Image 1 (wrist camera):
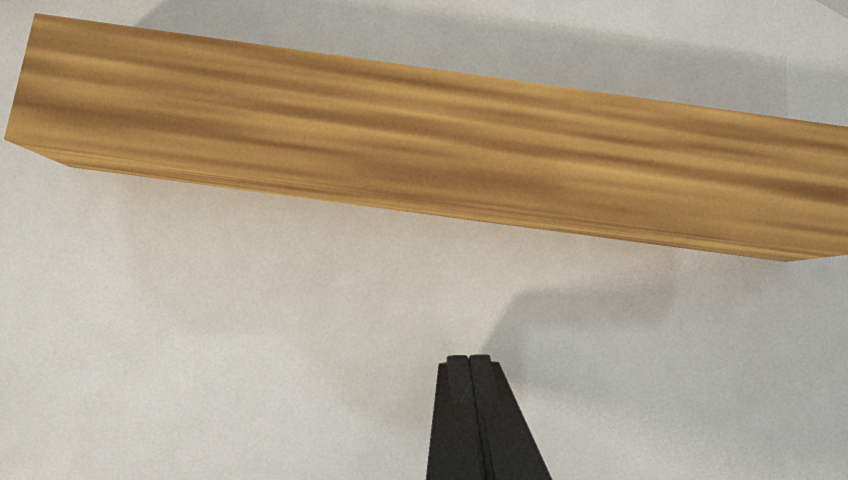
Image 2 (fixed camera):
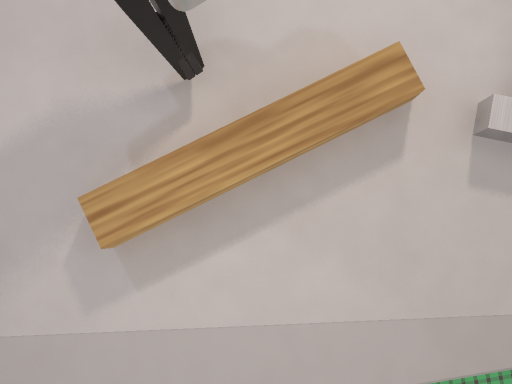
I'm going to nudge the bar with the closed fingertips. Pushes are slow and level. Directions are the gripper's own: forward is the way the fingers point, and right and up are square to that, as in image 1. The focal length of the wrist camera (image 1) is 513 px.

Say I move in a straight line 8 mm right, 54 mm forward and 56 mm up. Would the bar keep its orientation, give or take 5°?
No.

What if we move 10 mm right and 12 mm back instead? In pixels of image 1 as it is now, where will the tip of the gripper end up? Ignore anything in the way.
(511, 415)

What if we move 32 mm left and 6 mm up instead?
(340, 365)
